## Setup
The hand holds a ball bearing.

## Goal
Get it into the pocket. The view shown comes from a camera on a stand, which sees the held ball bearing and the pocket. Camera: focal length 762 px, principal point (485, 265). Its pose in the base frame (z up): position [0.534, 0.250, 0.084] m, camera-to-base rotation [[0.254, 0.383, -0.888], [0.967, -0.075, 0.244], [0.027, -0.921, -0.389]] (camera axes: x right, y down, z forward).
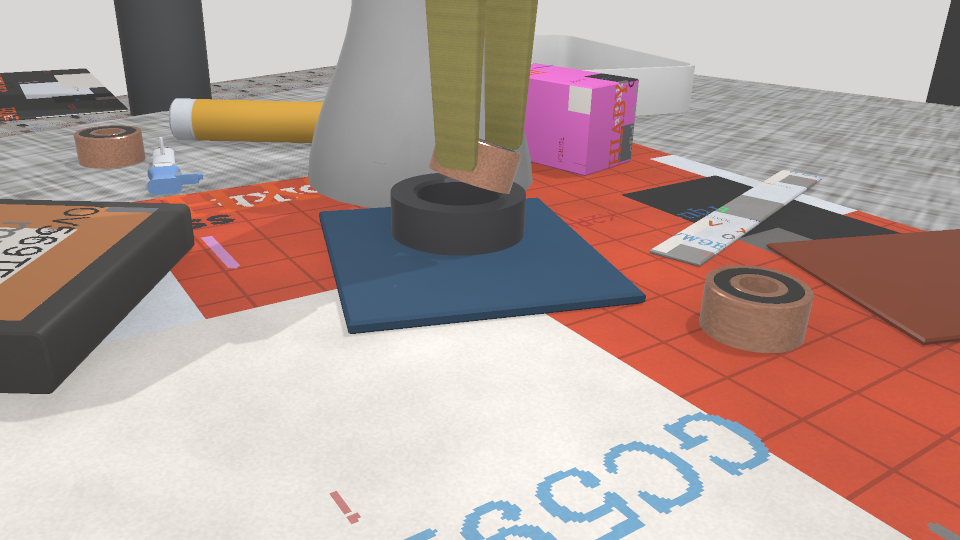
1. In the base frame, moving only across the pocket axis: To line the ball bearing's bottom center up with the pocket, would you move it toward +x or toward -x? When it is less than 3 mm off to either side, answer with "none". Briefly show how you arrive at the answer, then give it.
Move to the right ≈ -3.0 mm, along [0.23, 0.97, 0.00]
Move away from the viewer ≈ 8.4 mm, along [-0.97, 0.23, 0.00]
x: -3.0 × 0.23 + 8.4 × -0.97 = -8.8 mm
Answer: -x
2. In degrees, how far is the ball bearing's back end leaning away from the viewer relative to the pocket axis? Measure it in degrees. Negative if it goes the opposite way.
11
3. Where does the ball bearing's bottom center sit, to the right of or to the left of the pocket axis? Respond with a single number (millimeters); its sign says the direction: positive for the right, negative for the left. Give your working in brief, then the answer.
Bottom at (469, 179), pocket at (458, 191)
Gap along the axis ≈ 6.0 mm
Pushed straight in, it lands at (468, 199)
Its miss has a component of 10.2 px to the right
Scale that way ≈ 3.41 px/mm
Offset = 10.2 / 3.41 = 3.0 mm
Answer: 3.0
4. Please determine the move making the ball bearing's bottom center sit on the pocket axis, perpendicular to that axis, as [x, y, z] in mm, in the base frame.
[-8.9, -0.9, 0.0]
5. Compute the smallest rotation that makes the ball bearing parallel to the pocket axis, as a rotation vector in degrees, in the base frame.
[19, 6, 0]
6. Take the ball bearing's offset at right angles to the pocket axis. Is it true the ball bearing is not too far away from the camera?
Yes
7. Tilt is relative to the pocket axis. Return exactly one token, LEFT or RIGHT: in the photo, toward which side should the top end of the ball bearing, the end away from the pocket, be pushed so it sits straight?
LEFT
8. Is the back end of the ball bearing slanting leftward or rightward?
It slants rightward.
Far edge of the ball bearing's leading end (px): (466, 175)
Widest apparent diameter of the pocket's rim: 84 px
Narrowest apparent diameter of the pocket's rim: 25 px
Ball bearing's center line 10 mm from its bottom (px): (479, 146)
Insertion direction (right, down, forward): [-0.03, 0.92, 0.39]
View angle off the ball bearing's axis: 85°
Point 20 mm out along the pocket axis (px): (459, 124)
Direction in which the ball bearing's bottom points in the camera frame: [-0.31, 0.93, 0.19]
